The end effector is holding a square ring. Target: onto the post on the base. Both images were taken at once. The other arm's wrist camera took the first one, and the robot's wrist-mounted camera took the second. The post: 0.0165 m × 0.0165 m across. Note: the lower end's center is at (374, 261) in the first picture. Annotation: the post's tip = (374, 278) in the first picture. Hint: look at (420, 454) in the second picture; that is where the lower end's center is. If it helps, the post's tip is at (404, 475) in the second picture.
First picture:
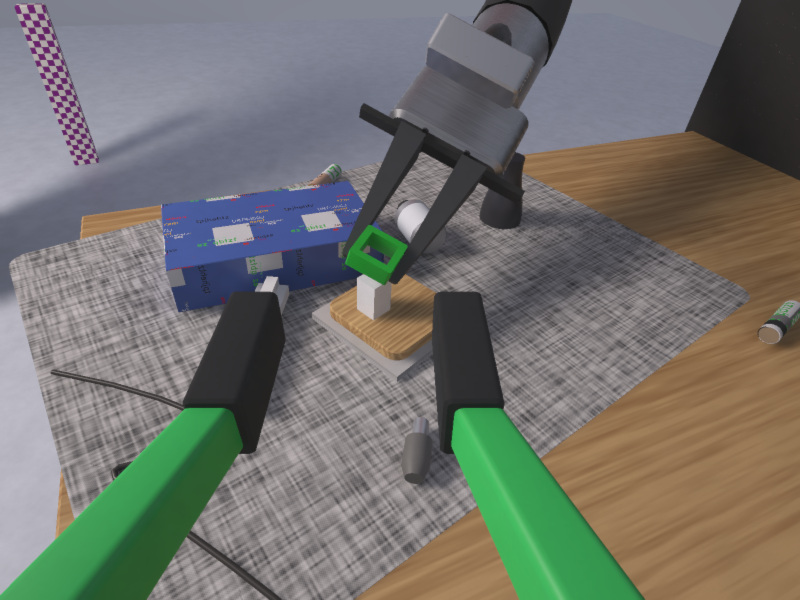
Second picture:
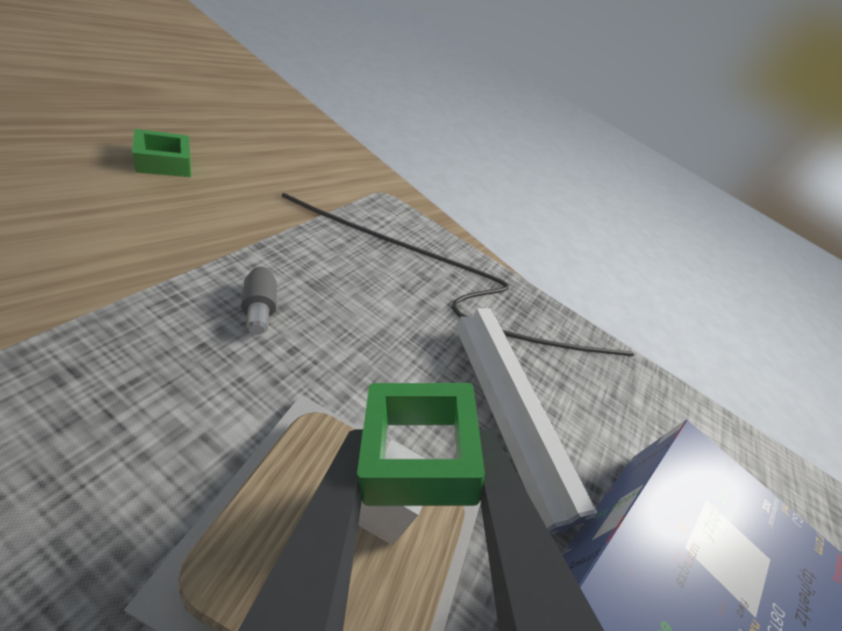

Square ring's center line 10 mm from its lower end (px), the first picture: (378, 251)
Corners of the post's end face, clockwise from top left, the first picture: (356, 278), (374, 268), (392, 278), (374, 289)
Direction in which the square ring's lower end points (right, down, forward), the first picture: [-0.30, 0.58, 0.76]
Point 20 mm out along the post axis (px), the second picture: (425, 442)
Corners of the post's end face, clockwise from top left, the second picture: (391, 439), (438, 465), (418, 514), (367, 485)
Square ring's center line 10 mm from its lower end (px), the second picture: (420, 431)
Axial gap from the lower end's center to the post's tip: 13.8 mm
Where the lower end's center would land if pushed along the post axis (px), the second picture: (406, 476)
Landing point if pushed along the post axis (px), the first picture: (373, 277)
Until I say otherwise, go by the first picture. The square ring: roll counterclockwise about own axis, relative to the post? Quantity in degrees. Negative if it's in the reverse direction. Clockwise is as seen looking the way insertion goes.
21.5
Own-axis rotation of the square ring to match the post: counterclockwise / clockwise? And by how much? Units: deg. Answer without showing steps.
21.5° clockwise
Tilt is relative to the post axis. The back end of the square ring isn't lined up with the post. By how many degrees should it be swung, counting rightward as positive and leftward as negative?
-14.0°
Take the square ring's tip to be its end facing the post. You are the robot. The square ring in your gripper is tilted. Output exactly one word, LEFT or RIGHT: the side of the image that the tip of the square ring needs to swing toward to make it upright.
RIGHT
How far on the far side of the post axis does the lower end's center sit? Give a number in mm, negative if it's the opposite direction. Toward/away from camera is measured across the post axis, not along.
0.4
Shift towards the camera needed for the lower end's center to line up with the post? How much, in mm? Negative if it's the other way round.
0.4
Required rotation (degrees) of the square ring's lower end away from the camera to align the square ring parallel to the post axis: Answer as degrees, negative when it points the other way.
-12.9
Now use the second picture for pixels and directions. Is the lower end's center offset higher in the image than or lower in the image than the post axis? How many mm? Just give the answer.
0.2 mm lower
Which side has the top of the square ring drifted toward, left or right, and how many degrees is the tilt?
Left, 17.7°
